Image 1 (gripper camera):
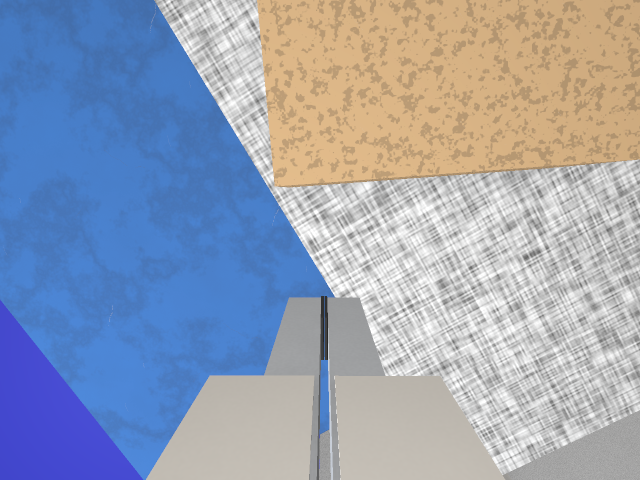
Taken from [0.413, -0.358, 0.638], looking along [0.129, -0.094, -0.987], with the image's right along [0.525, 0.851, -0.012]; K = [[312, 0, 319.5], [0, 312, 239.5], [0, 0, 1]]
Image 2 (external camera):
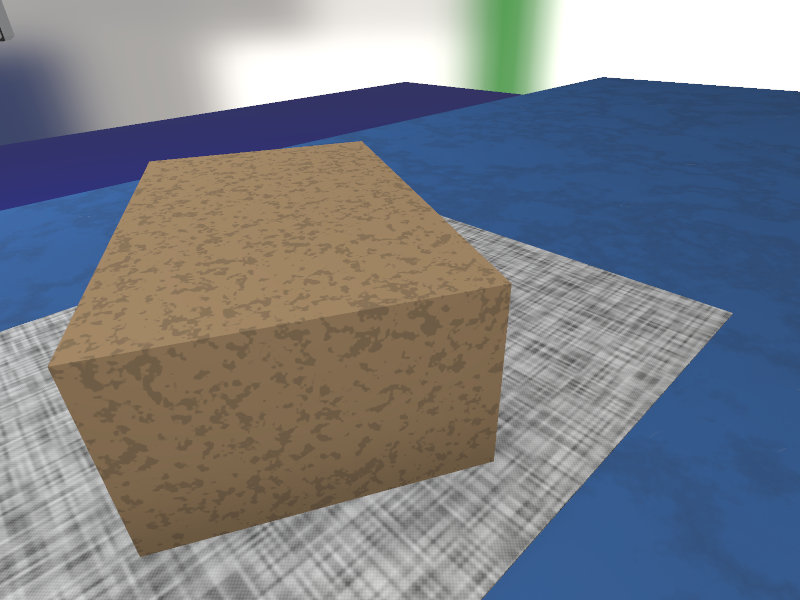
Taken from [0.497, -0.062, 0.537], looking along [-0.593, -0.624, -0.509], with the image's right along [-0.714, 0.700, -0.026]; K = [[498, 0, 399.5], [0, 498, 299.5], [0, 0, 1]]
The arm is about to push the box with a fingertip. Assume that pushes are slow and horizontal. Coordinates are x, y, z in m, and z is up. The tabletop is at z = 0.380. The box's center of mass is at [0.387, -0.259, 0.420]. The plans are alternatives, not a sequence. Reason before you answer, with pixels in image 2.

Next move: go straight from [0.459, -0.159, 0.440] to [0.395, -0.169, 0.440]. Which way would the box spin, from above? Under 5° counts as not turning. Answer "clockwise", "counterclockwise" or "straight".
Center of mass: [287, 281]
Path: [257, 433] to [401, 321]
Looking along the push, its line passes 0.087 m right of the center of mass.
Pushing on the right turns it counterclockwise.
Answer: counterclockwise

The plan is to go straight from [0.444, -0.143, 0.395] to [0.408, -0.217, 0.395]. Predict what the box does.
Center of mass: [287, 281]
Path: [351, 539] to [307, 377]
Looking along the push, its line passes 0.001 m left of the center of mass.
That leaves almost no lever to turn it.
Answer: It slides along with almost no turn.

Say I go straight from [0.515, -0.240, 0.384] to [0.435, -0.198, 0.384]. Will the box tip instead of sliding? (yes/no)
Center of mass: [287, 281]
Path: [25, 514] to [282, 452]
The push is 0.004 m up, and the edge of the base is 0.076 m past the center of mass.
Tipping takes table friction over about 19.0, and most tables have less.
Answer: no
